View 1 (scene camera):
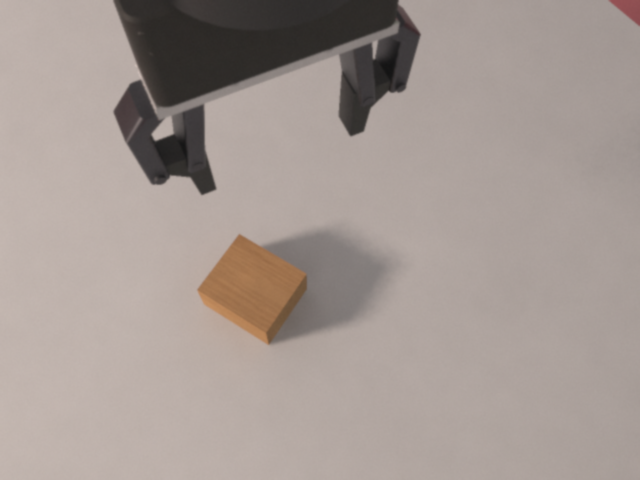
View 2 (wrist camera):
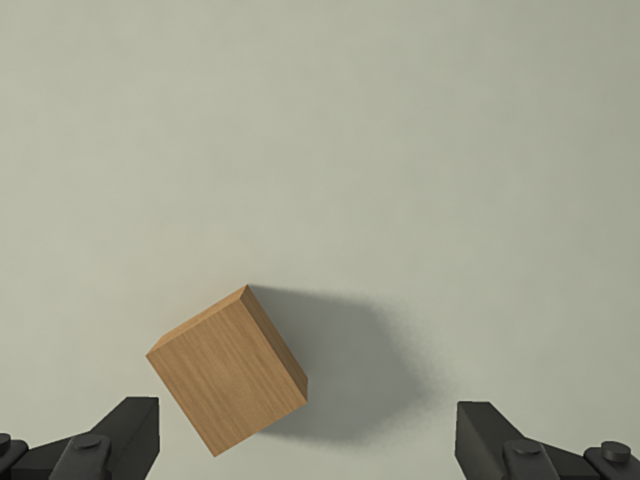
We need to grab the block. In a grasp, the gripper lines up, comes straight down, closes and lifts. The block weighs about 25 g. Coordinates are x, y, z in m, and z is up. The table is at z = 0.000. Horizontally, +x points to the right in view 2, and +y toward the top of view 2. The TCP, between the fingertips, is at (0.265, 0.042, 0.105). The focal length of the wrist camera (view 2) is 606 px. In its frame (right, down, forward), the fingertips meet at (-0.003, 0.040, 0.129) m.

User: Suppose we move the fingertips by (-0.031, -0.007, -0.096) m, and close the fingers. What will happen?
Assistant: It's held firmly, and lifts cleanly.

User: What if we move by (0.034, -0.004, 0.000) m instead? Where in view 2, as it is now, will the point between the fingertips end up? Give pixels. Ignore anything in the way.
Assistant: (464, 444)
